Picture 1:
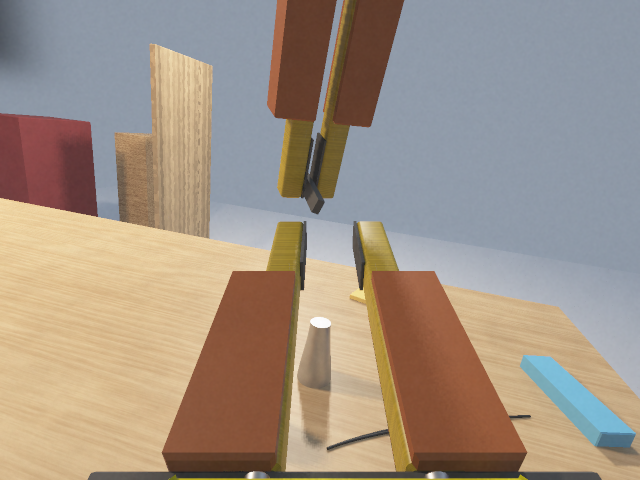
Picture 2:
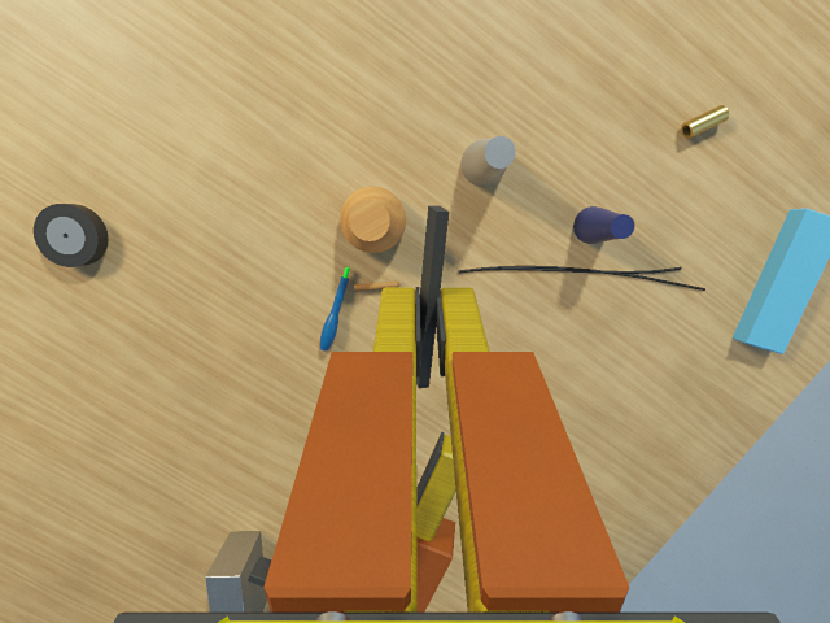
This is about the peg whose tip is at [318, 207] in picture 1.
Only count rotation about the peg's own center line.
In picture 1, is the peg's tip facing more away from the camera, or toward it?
toward

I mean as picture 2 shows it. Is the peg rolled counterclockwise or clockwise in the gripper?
counterclockwise

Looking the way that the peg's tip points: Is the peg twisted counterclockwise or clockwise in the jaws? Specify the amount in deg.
counterclockwise, 18°

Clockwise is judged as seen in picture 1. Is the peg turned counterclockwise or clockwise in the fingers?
clockwise

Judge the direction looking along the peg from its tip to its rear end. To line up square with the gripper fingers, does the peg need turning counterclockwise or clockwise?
counterclockwise
